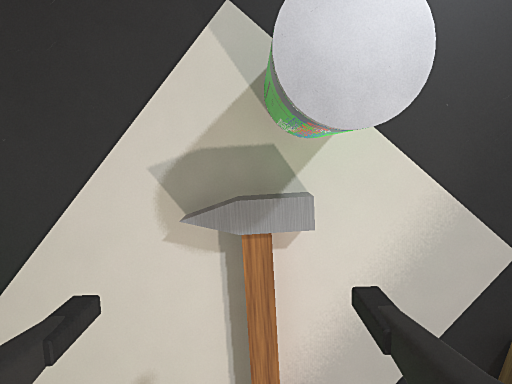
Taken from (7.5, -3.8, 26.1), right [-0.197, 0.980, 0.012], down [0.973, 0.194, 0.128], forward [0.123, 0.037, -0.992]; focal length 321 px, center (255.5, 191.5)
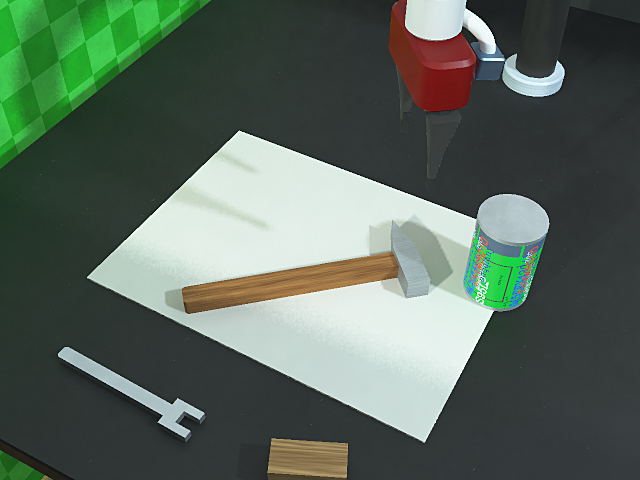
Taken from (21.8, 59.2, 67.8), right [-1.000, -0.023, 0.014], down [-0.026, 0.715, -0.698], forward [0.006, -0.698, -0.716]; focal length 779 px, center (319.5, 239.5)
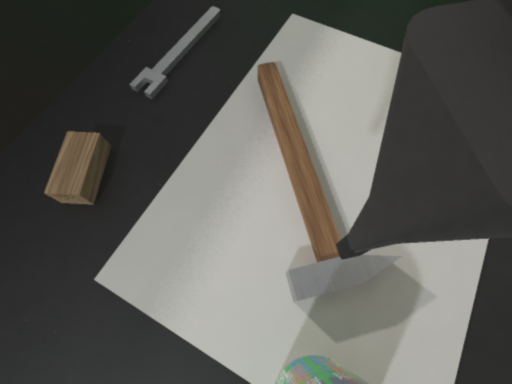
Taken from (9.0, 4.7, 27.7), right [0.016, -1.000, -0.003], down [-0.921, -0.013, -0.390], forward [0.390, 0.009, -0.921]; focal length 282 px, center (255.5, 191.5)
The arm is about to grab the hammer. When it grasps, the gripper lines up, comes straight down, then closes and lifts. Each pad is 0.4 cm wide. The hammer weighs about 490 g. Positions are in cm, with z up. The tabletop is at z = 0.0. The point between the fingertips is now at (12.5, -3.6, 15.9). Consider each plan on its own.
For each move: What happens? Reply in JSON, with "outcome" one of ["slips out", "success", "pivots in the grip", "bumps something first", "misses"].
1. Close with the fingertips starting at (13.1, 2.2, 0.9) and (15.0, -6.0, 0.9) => {"outcome": "success"}
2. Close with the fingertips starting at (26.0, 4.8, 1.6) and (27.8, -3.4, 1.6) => {"outcome": "pivots in the grip"}
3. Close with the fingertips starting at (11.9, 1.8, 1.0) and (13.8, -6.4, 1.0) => {"outcome": "bumps something first"}
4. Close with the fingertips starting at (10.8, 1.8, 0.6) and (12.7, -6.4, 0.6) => {"outcome": "bumps something first"}
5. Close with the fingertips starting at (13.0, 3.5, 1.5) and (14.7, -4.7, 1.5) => {"outcome": "success"}
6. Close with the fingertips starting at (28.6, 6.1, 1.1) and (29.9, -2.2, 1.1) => {"outcome": "pivots in the grip"}
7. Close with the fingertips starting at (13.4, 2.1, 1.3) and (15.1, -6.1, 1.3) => {"outcome": "success"}
